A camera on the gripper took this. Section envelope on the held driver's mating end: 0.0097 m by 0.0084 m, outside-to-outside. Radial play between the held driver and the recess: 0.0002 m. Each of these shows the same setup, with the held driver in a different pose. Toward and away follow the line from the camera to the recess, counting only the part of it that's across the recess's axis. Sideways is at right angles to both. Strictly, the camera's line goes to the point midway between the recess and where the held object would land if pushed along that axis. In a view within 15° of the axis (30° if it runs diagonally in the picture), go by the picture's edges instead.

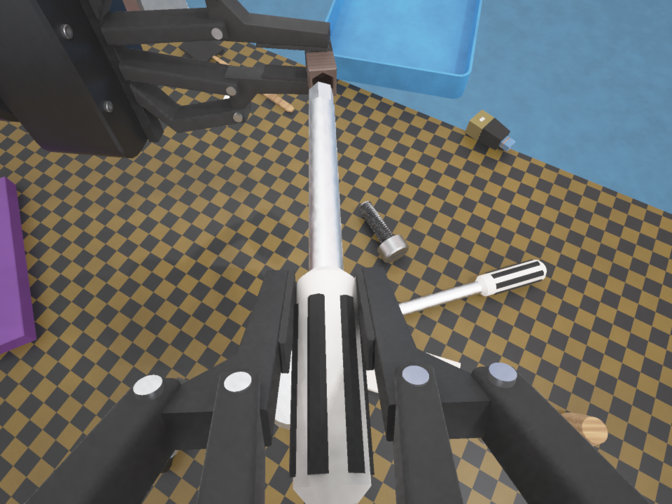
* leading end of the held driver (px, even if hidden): (321, 91)
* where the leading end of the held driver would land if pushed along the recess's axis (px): (318, 75)
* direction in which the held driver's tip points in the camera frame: [-0.04, -0.84, 0.55]

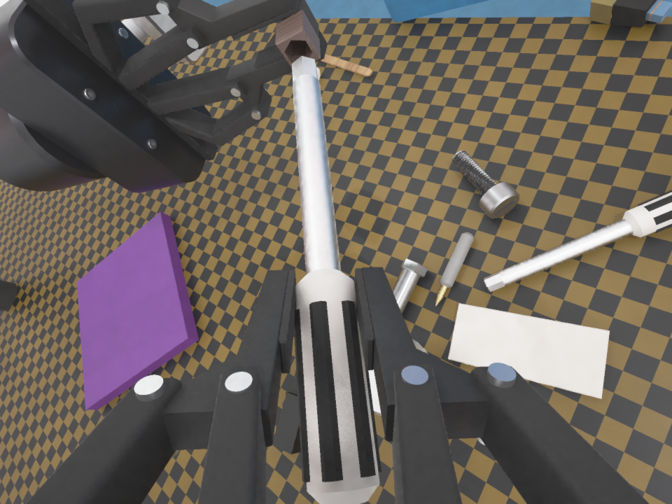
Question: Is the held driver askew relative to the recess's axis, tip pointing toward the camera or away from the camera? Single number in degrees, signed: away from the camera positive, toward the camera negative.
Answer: -5
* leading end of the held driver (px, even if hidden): (304, 66)
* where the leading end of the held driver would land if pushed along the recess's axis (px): (304, 60)
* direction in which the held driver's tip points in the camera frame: [-0.10, -0.90, 0.42]

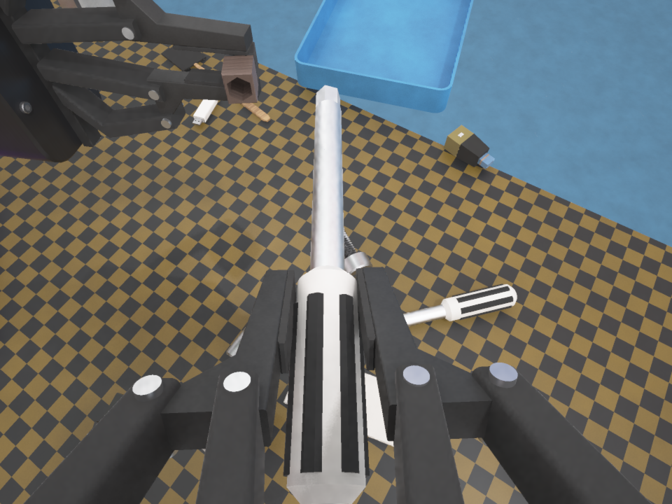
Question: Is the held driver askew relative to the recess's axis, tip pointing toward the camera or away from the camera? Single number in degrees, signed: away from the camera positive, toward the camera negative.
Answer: -1
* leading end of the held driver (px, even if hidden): (328, 95)
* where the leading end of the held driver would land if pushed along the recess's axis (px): (328, 93)
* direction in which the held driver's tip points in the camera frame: [-0.01, -0.83, 0.56]

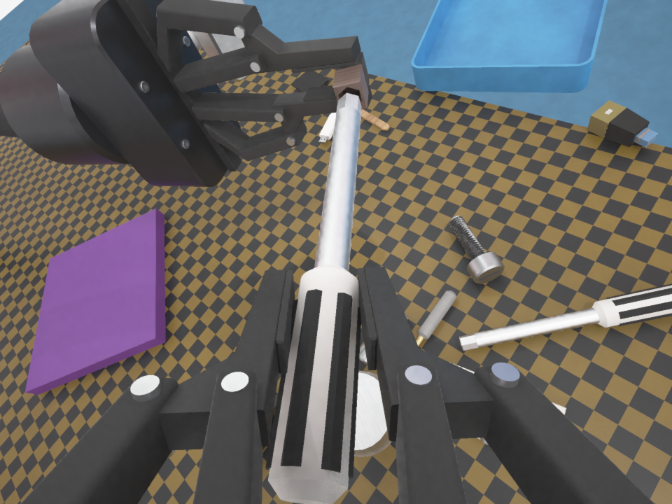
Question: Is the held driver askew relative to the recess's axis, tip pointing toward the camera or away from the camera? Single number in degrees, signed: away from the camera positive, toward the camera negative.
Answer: 0
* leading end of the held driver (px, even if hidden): (349, 102)
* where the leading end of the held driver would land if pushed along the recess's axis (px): (350, 97)
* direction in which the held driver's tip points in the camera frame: [0.08, -0.80, 0.59]

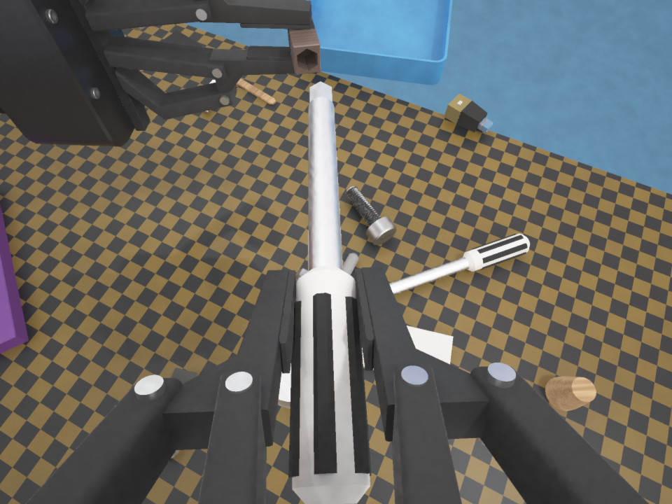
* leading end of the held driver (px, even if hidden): (320, 91)
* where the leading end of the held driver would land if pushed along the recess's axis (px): (310, 56)
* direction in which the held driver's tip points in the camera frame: [-0.04, -0.84, 0.55]

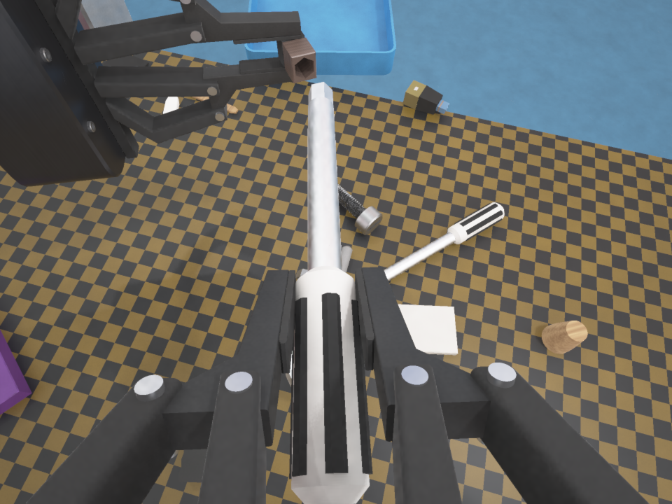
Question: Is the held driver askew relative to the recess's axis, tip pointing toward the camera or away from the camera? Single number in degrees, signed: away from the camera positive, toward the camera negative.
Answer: 9
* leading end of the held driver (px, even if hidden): (320, 91)
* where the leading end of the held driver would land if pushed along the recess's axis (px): (295, 52)
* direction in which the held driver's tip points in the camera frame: [-0.04, -0.84, 0.55]

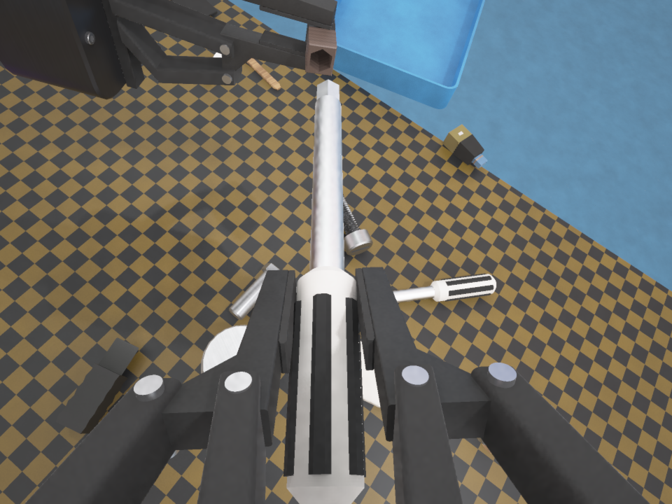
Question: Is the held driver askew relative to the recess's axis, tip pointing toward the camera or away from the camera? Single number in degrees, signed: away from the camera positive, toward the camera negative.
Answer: 1
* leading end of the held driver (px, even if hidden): (328, 89)
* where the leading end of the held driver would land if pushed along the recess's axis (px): (326, 61)
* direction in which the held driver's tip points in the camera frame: [-0.01, -0.84, 0.54]

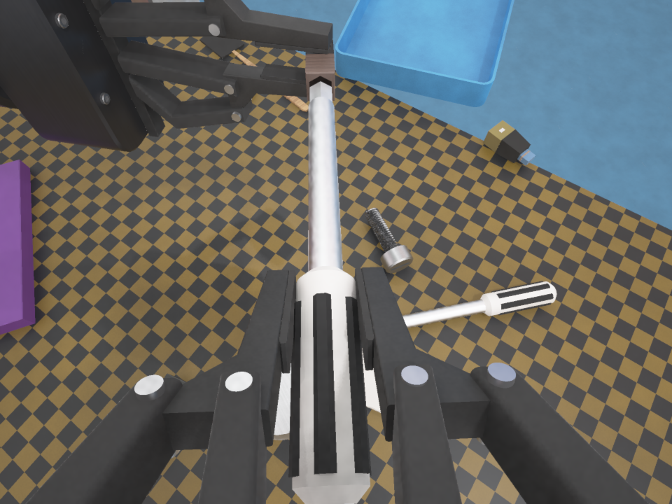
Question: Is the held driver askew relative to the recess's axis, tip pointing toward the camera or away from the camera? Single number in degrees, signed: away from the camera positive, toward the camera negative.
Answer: 0
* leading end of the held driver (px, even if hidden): (320, 91)
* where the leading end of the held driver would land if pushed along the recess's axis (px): (320, 87)
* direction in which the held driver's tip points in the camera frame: [-0.04, -0.84, 0.55]
